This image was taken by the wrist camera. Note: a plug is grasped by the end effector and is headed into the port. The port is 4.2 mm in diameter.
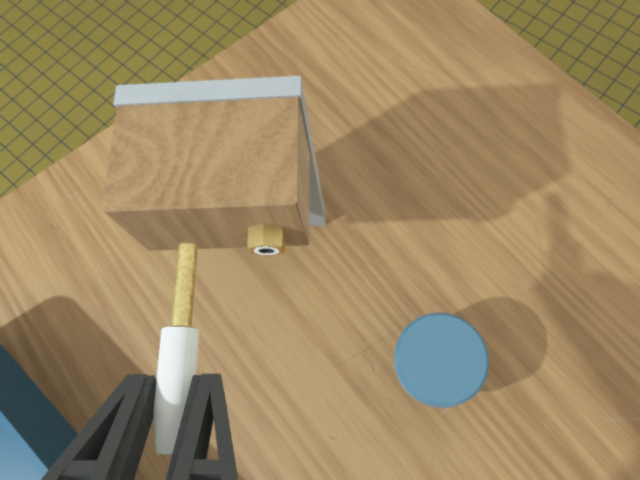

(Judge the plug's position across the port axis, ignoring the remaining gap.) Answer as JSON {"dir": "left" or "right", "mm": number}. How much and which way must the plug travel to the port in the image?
{"dir": "right", "mm": 17.8}
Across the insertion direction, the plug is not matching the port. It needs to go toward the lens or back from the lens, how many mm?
Back from the lens, 24.2 mm.
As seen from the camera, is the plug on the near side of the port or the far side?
near
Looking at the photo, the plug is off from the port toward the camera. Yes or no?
Yes
